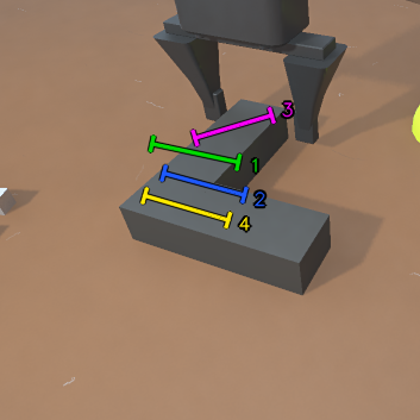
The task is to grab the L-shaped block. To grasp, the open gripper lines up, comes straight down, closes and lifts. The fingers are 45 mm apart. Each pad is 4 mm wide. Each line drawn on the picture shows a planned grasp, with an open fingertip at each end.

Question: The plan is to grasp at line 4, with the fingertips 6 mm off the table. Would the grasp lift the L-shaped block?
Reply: No
